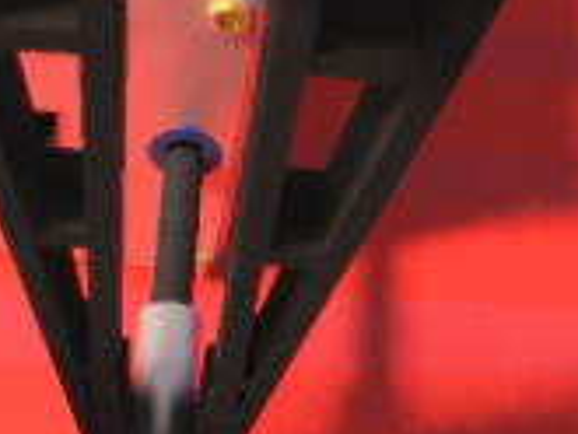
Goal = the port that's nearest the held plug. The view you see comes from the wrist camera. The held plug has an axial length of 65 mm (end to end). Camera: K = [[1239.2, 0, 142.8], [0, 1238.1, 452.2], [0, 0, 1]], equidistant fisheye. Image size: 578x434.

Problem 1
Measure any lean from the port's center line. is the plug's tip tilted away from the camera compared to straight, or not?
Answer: no
